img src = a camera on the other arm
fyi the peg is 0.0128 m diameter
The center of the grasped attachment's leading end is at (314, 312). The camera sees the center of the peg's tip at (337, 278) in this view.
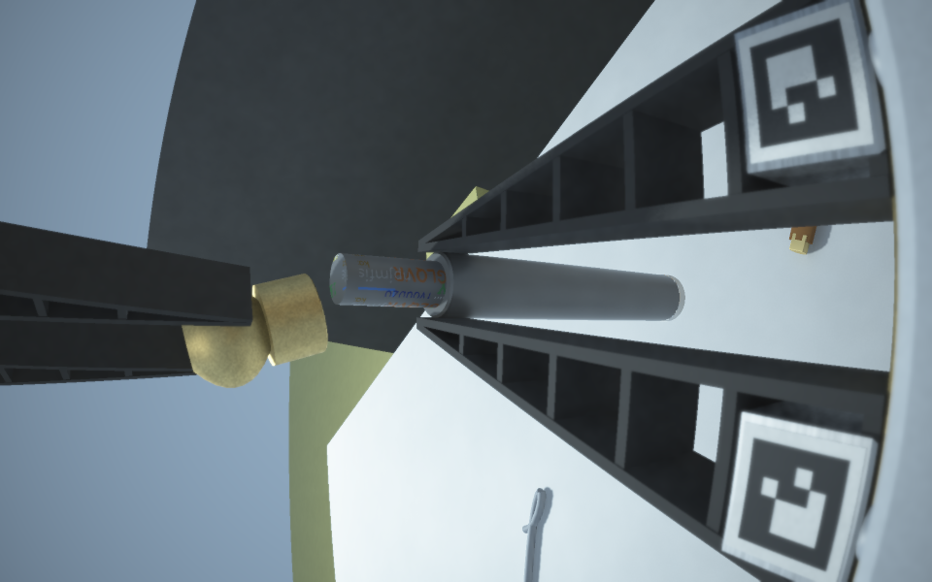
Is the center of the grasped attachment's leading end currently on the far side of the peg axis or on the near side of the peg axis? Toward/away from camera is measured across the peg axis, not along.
far side
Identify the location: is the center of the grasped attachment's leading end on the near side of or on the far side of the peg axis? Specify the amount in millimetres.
7.0 mm to the far side
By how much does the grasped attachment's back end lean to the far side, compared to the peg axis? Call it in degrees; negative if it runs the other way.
+2.9
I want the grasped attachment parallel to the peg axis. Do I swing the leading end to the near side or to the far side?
far side
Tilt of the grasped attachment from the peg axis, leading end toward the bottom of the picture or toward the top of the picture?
up
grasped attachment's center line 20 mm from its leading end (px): (239, 331)
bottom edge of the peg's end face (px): (336, 304)
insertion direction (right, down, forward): [0.84, 0.05, 0.54]
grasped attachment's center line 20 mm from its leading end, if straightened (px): (238, 310)
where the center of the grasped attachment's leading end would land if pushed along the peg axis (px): (327, 313)
